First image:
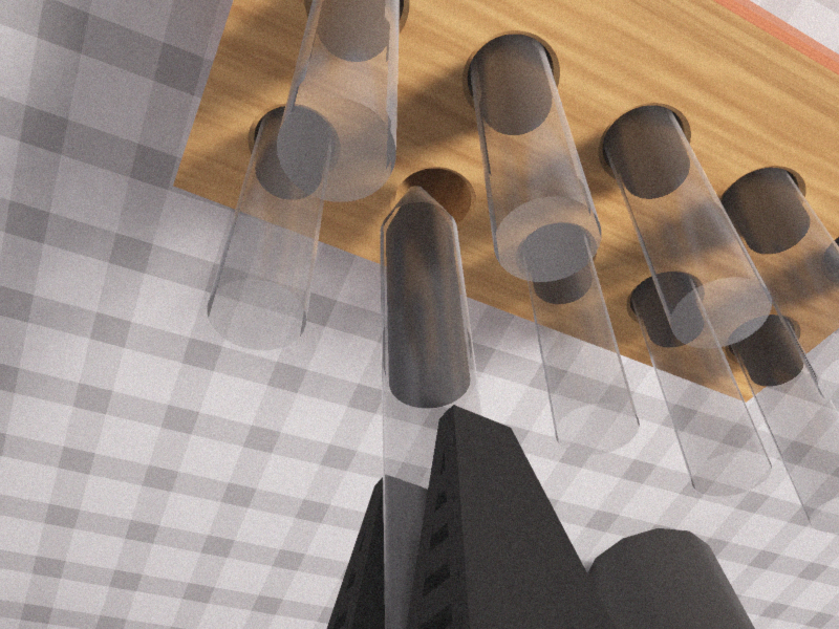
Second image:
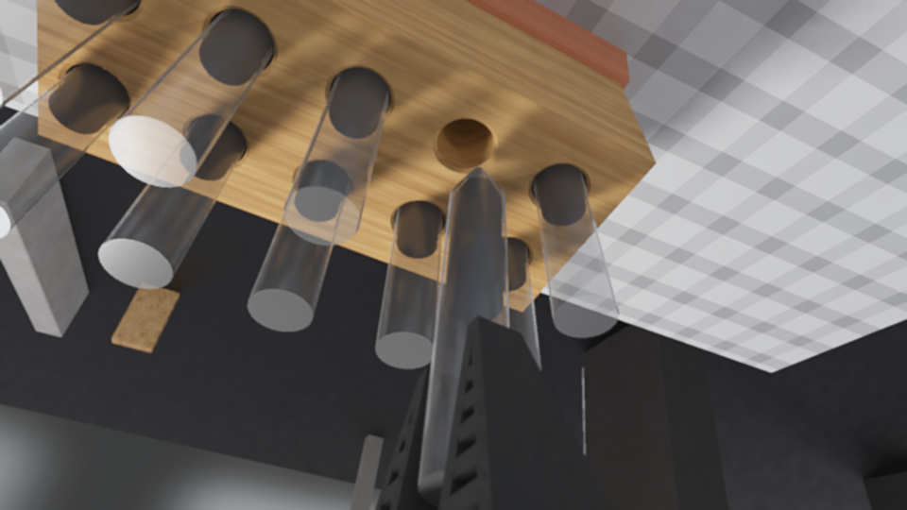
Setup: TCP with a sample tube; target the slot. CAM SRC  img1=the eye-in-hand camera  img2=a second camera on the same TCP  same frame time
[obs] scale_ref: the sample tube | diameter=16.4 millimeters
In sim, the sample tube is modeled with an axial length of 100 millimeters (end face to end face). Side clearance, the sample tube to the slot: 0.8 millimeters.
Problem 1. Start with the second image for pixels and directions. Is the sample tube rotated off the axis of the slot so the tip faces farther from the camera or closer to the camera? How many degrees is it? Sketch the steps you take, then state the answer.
Tip at (478, 172)
50 mm back along its center line: (474, 287)
If it were straight, that would be at (481, 290)
The difference has a component of 2.9 px closer to the camera
At about 2.87 px/mm, that's 2.9 / 2.87 = 1.0 mm
Its rear end leans asin(1.0 / 50) = 1° that way, so its tip points farther from the camera
Answer: Farther, 1°
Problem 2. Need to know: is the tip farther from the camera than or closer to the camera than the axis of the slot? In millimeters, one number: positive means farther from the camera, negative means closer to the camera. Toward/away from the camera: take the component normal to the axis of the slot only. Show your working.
The second image: tip at (478, 172), slot at (465, 146)
The first image: tip at (415, 193), slot at (433, 203)
Let g be the gap along the axis, d the offset away from the second image's camera, and s the offset to the right in the second image
s ≈ 4.0 mm
In the second image it looks 7.9 mm out along the axis: 0.52 g + 0.85 d - 0.02 s = 7.9
In the first image it looks -2.4 mm out along the axis: 0.57 g - 0.82 d - 0.02 s = -2.4
Solving: g = 5.0 mm, d = 6.3 mm
Answer: 6.3
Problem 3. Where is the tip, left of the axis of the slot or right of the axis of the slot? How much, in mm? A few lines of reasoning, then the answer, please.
Tip at (478, 172), slot at (465, 146)
Gap along the axis ≈ 5.0 mm
Pushed straight in, it lands at (478, 163)
Its miss has a component of 12.9 px right
Scale that way ≈ 3.2 px/mm
Offset = 12.9 / 3.2 = 4.0 mm
Answer: Right, 4.0 mm
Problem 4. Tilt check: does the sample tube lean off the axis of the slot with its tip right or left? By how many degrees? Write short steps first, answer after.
Tip at (478, 172)
50 mm back along its center line: (474, 287)
If it were straight, that would be at (481, 290)
The difference has a component of 7.3 px left
At about 4.16 px/mm, that's 7.3 / 4.16 = 1.8 mm
Its rear end leans asin(1.8 / 50) = 2° that way, so its tip points right
Answer: Right, 2°
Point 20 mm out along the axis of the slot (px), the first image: (435, 256)
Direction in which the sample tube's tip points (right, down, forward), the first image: [-0.05, -0.70, 0.71]
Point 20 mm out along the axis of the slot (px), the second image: (465, 184)
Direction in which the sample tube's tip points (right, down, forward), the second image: [0.06, -0.66, 0.75]
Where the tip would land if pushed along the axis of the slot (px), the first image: (415, 181)
